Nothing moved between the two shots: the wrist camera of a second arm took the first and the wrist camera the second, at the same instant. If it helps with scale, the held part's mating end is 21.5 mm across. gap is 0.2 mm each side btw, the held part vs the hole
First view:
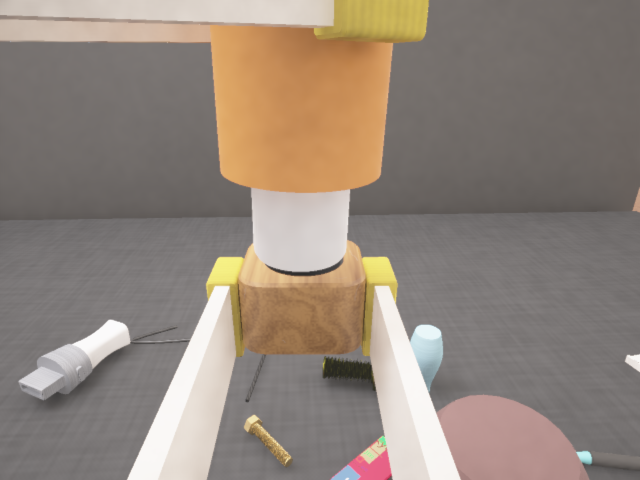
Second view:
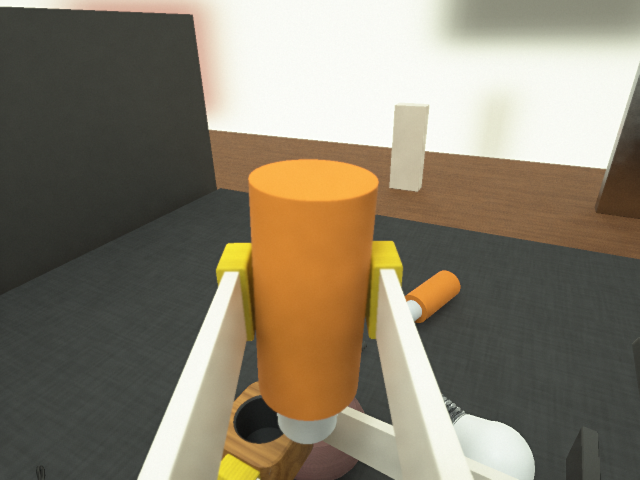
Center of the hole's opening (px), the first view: (303, 258)
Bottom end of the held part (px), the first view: (300, 250)
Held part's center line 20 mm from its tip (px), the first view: (301, 166)
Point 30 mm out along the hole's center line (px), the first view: (302, 156)
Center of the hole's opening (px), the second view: (262, 417)
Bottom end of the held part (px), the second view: (307, 418)
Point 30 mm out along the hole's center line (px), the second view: (256, 361)
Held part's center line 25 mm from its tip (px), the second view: (308, 367)
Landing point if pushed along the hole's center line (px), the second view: (308, 440)
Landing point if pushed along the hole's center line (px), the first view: (300, 294)

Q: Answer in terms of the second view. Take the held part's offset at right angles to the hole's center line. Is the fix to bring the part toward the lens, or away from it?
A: Away from the lens, 13.1 mm.

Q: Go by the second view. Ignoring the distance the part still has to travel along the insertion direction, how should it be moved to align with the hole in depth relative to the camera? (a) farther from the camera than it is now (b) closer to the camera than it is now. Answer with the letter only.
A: a

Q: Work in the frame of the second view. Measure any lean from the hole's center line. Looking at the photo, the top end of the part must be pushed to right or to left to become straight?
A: left

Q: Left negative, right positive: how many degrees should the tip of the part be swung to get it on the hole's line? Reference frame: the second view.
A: 2.5°

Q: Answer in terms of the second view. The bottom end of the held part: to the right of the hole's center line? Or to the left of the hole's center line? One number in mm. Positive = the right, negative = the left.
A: 16.8

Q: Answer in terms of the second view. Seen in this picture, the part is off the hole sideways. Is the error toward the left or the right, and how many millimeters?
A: Toward the right, 16.8 mm
